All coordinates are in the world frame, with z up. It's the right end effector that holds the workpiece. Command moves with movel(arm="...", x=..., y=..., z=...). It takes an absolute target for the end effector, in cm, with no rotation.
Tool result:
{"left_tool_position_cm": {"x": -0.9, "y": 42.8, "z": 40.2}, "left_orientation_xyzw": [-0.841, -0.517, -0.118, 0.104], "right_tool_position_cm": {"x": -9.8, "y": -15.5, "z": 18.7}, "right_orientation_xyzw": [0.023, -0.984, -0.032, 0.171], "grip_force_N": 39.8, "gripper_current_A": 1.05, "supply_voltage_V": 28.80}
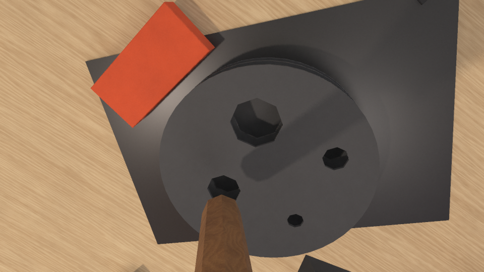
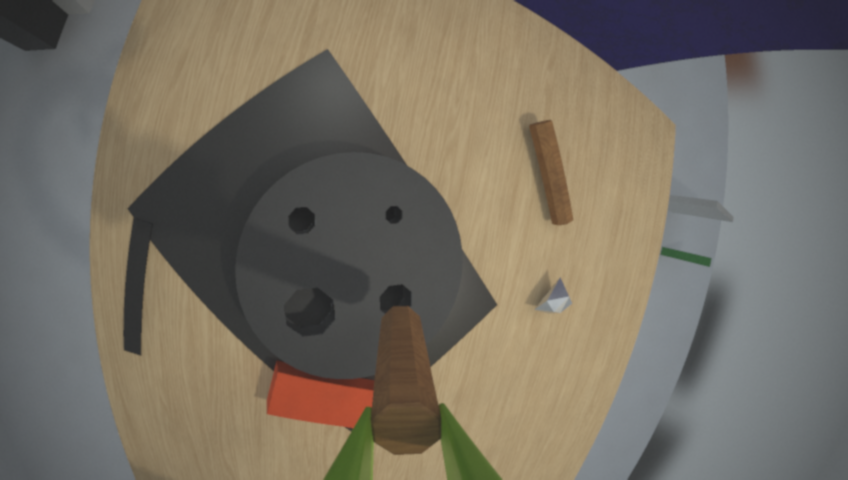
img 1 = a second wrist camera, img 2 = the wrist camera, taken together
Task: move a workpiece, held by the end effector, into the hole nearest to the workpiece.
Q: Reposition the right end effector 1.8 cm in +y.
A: movel(arm="right", x=-9.8, y=-13.7, z=18.7)

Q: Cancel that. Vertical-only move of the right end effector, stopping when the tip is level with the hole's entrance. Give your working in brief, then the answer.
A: Now at {"x": -9.8, "y": -15.5, "z": 18.7}
Move by {"x": 0.0, "y": 0.0, "z": -4.8}
x: -9.8 + 0.0 = -9.8
y: -15.5 + 0.0 = -15.5
z: 18.7 - 4.8 = 13.9
=> movel(arm="right", x=-9.8, y=-15.5, z=13.9)
